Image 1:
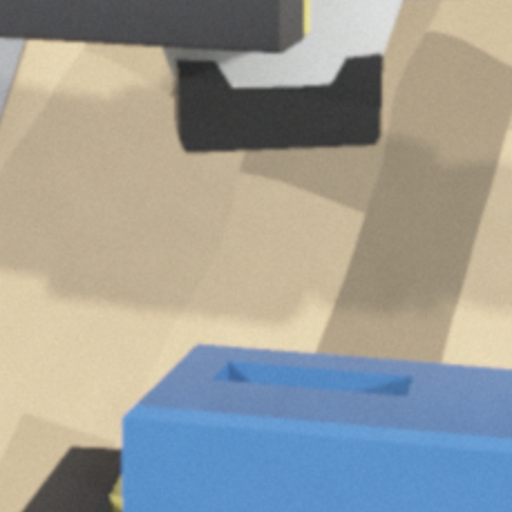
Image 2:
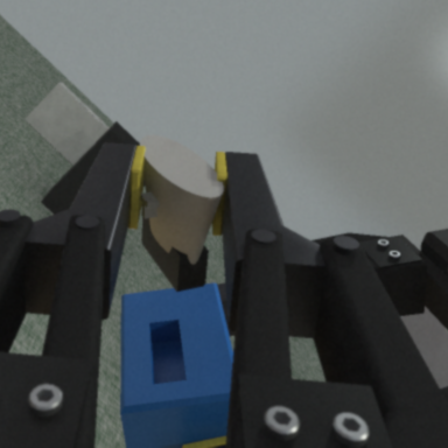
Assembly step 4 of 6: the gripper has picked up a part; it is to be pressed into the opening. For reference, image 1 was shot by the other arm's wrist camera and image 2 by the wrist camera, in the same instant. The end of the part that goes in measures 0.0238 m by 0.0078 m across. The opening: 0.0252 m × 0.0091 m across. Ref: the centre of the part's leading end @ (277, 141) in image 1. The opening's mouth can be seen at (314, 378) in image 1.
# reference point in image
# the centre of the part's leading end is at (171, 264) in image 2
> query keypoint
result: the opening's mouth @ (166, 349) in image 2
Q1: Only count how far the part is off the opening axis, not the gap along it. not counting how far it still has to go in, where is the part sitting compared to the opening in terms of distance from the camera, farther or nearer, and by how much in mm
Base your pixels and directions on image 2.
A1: nearer, 5.1 mm
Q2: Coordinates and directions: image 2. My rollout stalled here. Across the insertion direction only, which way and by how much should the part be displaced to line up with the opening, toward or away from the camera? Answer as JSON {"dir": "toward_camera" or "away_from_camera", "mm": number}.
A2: {"dir": "away_from_camera", "mm": 5.1}
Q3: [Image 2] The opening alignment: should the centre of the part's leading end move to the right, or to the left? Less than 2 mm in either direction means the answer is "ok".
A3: Left
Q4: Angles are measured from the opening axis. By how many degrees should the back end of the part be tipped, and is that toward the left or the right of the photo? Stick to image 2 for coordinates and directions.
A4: 10°, toward the left.
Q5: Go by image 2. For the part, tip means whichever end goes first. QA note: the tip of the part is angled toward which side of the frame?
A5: Left
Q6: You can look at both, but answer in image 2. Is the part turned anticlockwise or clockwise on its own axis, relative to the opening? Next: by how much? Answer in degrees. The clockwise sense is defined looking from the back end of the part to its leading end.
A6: Anticlockwise, 20°
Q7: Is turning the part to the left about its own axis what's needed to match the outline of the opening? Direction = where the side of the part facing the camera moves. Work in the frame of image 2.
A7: Yes
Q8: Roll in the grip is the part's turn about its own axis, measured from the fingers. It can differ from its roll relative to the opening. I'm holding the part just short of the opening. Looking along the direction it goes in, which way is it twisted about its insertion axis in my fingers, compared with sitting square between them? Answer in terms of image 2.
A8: Counterclockwise
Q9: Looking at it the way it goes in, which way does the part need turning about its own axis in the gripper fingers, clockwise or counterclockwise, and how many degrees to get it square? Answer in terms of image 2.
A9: 26° clockwise
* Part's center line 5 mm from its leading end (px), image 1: (276, 99)
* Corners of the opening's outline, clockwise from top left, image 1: (228, 361), (413, 376), (407, 396), (212, 379)
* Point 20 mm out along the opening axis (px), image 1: (320, 226)
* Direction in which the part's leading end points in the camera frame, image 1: [-0.01, 0.90, 0.43]
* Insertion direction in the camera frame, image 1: [-0.04, 0.96, 0.28]
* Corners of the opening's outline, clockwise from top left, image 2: (149, 323), (178, 319), (186, 380), (152, 384)
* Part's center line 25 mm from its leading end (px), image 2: (177, 178)
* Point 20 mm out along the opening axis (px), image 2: (158, 290)
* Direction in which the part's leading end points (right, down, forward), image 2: [-0.05, 0.95, 0.31]
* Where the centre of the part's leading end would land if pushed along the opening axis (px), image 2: (183, 359)
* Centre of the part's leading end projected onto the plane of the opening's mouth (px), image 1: (270, 384)
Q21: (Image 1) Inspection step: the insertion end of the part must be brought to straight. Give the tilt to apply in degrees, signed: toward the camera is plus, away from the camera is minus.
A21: 10°
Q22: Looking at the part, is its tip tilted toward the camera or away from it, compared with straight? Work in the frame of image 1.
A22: away
